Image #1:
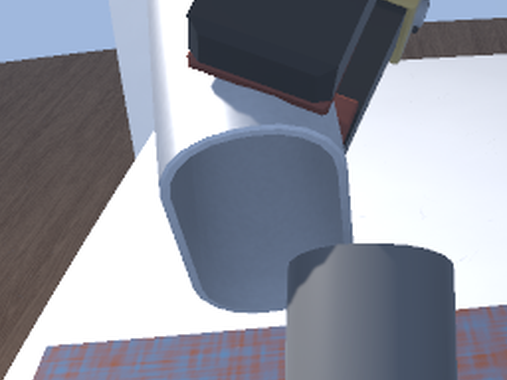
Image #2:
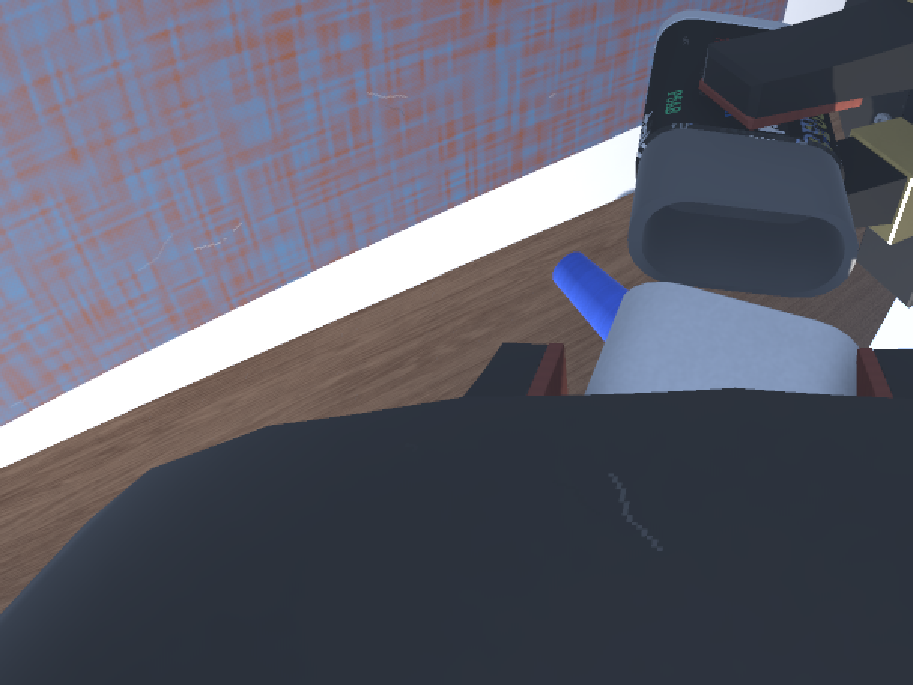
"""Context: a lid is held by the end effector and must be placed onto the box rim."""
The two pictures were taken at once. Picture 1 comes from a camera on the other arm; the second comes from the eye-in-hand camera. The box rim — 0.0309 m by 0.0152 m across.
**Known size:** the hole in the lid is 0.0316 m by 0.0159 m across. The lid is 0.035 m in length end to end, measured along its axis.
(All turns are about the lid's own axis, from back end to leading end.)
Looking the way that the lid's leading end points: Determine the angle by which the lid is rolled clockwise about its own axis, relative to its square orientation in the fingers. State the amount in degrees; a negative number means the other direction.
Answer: 7

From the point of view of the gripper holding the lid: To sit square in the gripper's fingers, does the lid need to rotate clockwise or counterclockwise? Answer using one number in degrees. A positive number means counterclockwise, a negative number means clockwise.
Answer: 7

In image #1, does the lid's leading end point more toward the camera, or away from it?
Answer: toward

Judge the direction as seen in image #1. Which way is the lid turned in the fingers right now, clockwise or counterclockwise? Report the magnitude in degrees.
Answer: counterclockwise, 7 degrees

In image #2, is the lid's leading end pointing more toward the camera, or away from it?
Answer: away
